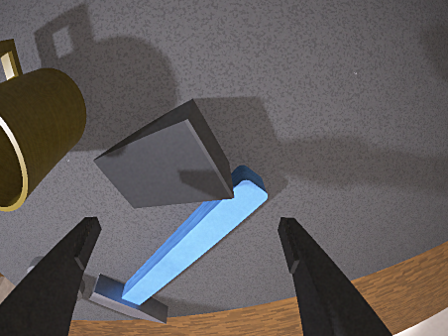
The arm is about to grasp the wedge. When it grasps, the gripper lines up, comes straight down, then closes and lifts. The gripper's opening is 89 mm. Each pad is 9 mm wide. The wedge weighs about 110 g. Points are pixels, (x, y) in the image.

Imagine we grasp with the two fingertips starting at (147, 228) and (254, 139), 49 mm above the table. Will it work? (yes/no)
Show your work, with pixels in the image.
Way in: clear.
Between the pads: nothing. They close 4 mm short of it.
Answer: no
